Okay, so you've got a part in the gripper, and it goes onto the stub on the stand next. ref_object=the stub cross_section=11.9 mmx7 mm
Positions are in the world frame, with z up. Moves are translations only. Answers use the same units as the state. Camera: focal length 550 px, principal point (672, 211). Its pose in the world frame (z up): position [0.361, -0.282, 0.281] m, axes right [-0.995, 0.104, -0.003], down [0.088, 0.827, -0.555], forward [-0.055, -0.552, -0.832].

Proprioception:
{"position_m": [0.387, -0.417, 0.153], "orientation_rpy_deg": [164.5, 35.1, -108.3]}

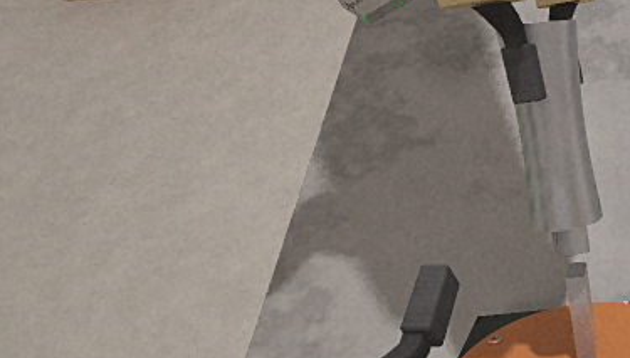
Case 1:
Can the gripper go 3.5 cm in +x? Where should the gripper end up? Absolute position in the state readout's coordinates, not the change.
[0.422, -0.417, 0.153]
